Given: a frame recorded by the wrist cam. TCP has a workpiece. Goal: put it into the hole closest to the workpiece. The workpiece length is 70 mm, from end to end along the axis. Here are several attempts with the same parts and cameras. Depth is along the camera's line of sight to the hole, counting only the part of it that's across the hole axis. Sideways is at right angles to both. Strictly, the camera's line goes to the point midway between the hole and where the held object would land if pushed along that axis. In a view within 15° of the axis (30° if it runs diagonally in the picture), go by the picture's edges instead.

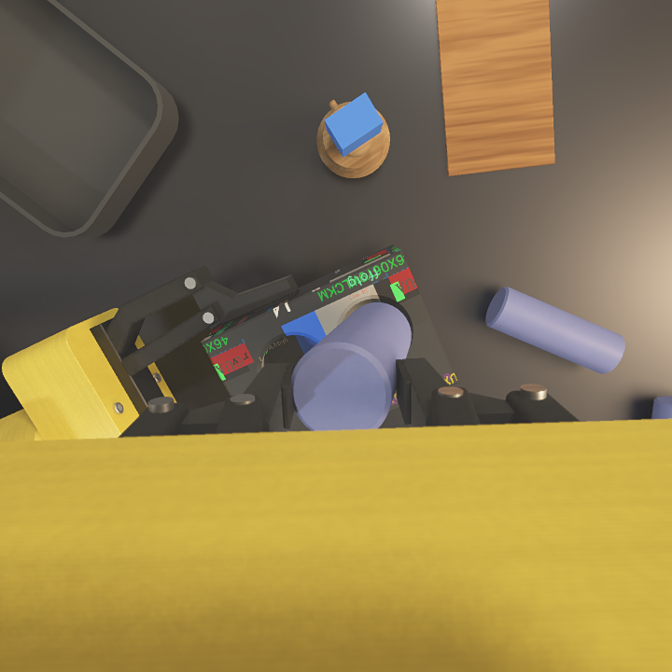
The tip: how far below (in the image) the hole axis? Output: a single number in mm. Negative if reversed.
-1.9
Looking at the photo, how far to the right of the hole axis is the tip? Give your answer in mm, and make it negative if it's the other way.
+0.4
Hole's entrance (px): (374, 333)
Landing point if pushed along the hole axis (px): (375, 328)
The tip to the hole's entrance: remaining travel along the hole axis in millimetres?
Can't tell exactly from nearly end-on: probably 1 to 22 mm. A side view would settle it.

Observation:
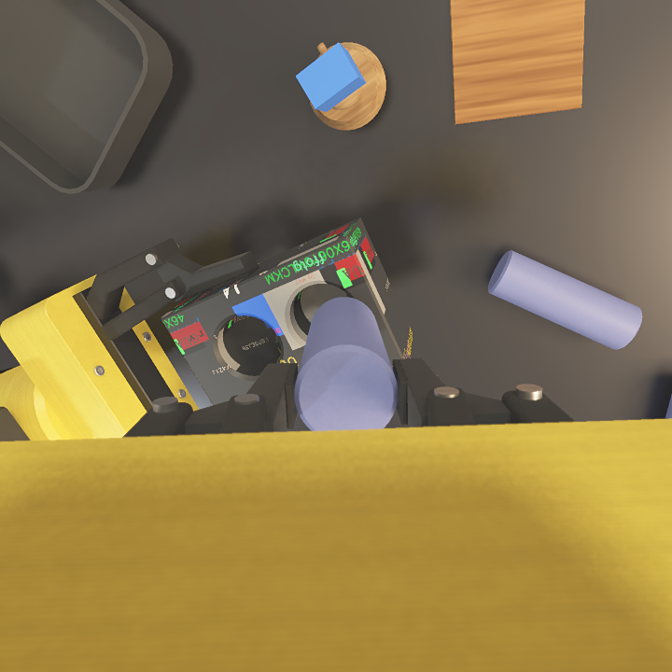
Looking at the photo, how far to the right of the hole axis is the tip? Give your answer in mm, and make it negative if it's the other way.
+8.5
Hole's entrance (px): (322, 318)
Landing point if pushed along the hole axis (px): (346, 322)
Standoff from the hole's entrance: 6.5 mm
